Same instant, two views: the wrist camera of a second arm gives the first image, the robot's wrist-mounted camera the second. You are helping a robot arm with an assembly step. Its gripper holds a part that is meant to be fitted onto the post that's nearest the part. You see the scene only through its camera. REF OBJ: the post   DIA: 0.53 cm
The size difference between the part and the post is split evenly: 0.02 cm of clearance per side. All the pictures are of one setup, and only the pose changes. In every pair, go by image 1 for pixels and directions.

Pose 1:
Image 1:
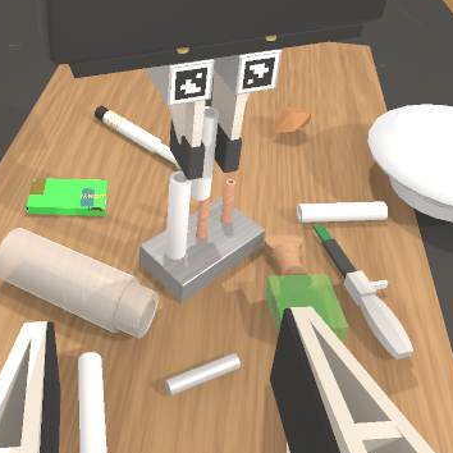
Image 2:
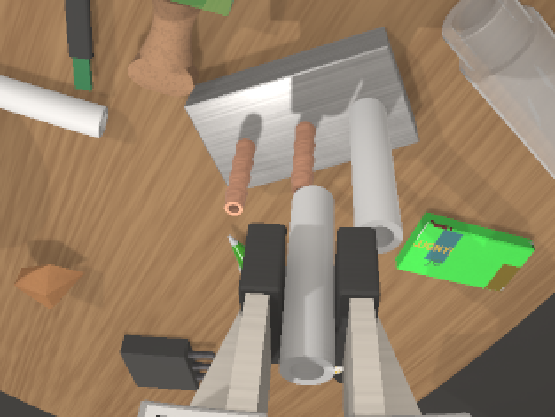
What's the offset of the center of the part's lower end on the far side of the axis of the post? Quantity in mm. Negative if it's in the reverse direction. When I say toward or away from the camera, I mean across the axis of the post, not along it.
-0.8
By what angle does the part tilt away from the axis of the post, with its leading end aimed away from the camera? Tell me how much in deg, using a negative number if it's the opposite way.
0

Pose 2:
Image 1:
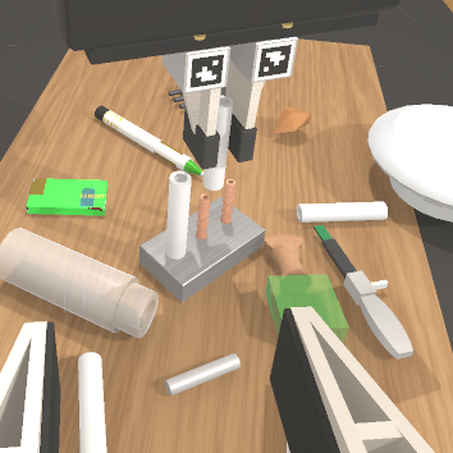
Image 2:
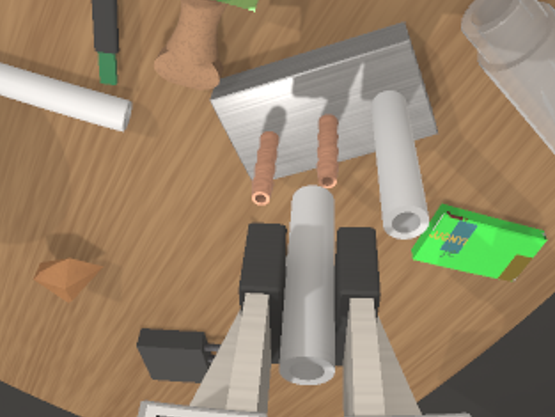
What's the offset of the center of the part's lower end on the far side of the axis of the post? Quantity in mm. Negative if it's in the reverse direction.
+1.3
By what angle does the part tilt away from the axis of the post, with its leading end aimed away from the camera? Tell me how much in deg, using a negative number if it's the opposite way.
0
